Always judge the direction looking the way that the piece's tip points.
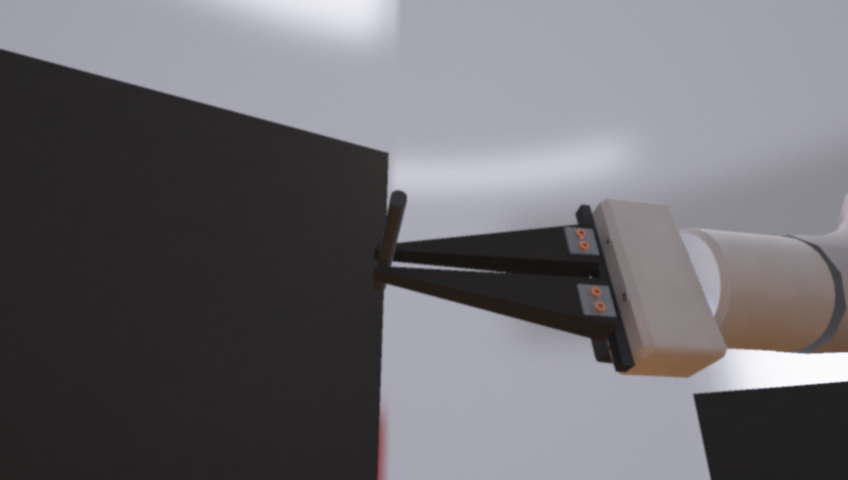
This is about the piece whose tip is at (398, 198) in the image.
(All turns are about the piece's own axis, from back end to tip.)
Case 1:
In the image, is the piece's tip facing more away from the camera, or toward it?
Toward
